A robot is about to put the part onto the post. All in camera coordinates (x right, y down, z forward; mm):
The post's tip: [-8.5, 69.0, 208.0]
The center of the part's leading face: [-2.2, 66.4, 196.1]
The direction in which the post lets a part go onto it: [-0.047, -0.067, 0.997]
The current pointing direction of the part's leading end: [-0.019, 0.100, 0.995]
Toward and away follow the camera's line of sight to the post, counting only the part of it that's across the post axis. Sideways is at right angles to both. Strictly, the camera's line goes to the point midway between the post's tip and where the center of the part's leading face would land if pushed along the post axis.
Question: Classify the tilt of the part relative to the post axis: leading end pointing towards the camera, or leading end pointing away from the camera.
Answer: away
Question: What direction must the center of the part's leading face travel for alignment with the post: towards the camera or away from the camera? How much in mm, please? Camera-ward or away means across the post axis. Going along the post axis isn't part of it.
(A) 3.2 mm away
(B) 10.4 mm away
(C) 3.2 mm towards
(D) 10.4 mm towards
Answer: A
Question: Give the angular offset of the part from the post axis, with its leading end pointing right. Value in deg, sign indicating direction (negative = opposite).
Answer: +1
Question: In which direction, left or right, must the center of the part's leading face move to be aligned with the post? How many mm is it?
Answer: left, 6.0 mm
